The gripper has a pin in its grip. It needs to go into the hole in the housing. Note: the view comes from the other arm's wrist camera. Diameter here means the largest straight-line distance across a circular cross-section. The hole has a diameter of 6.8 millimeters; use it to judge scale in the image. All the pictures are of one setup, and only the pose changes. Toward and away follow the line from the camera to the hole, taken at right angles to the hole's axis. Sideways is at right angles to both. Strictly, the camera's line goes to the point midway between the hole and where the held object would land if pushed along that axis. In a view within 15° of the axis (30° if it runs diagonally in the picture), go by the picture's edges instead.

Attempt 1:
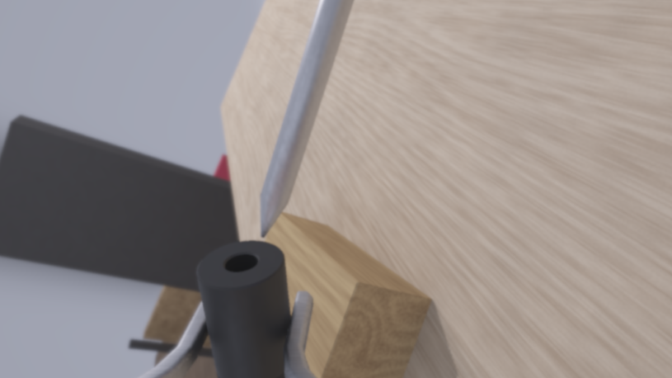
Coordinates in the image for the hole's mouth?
[241, 261]

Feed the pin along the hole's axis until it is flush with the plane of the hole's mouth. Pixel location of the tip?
[265, 257]

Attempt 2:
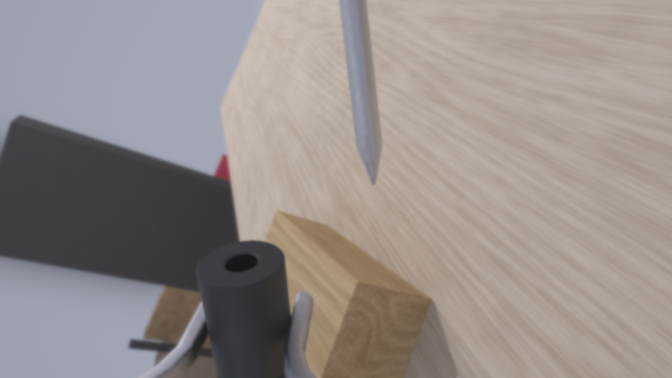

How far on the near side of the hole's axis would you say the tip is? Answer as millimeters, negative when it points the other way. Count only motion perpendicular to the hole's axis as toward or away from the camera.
-8

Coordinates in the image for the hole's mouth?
[241, 261]

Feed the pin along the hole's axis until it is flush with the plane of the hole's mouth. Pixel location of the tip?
[374, 230]

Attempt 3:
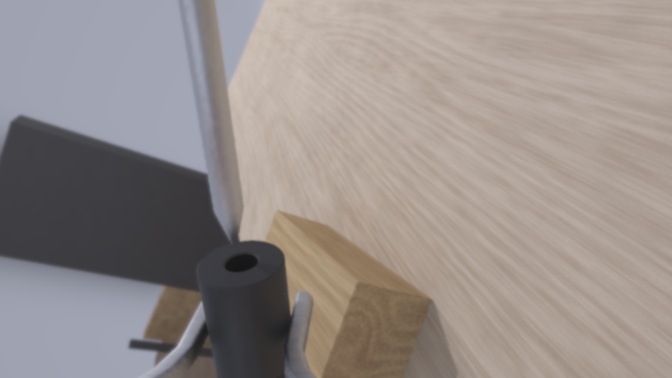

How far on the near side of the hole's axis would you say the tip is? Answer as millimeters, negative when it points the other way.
-2

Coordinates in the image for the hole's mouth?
[241, 261]

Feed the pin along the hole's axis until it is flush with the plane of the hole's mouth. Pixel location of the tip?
[236, 257]

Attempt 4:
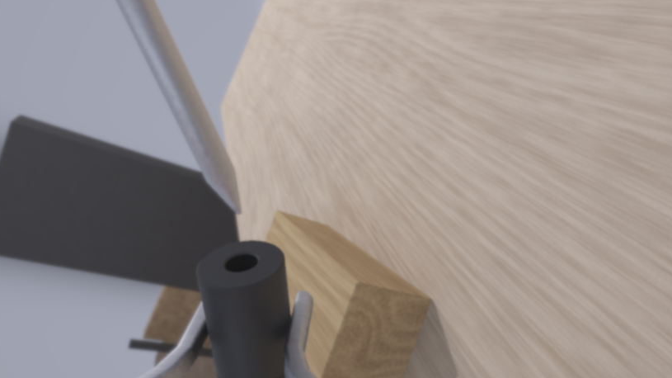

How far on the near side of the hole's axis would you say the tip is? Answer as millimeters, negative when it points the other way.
-1

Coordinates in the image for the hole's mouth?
[241, 261]

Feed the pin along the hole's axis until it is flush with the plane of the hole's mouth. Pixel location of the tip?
[246, 257]

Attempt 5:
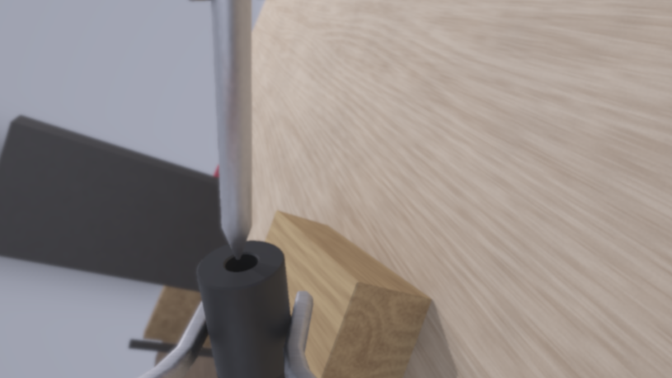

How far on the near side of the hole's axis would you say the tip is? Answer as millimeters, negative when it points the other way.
-1

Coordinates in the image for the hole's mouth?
[241, 261]

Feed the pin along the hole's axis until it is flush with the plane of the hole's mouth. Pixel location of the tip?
[238, 259]

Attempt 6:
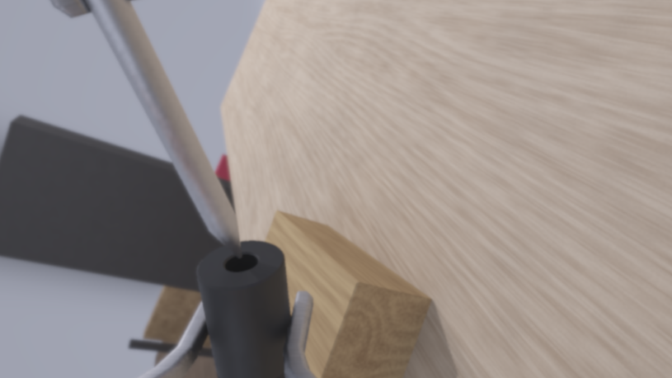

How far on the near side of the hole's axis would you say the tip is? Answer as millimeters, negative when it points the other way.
-2

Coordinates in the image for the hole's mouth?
[241, 261]

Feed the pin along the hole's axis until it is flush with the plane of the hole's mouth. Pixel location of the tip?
[240, 258]

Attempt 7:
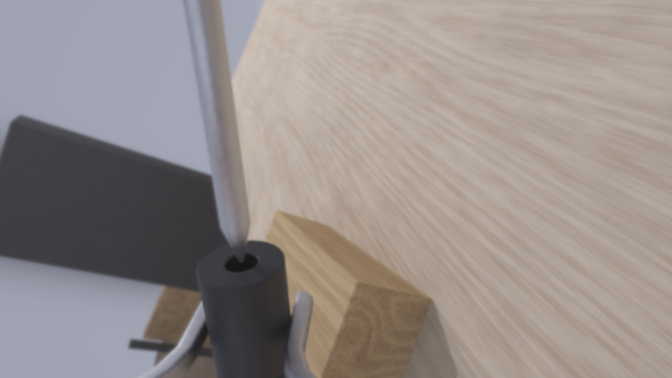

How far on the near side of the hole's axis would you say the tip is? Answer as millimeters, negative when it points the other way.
0

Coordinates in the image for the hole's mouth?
[241, 261]

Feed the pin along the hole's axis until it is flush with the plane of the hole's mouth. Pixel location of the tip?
[241, 261]

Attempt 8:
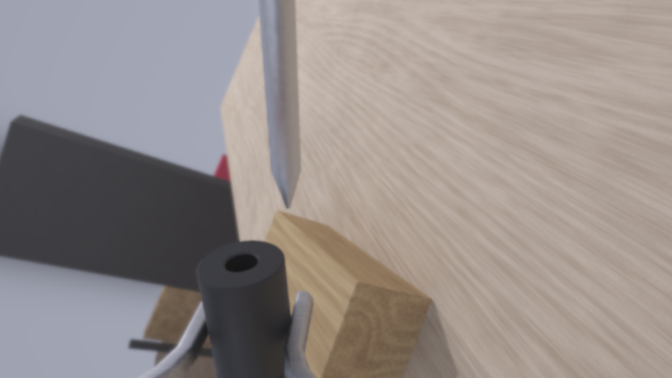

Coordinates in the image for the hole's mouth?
[241, 261]

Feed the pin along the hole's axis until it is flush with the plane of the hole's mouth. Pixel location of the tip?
[292, 253]
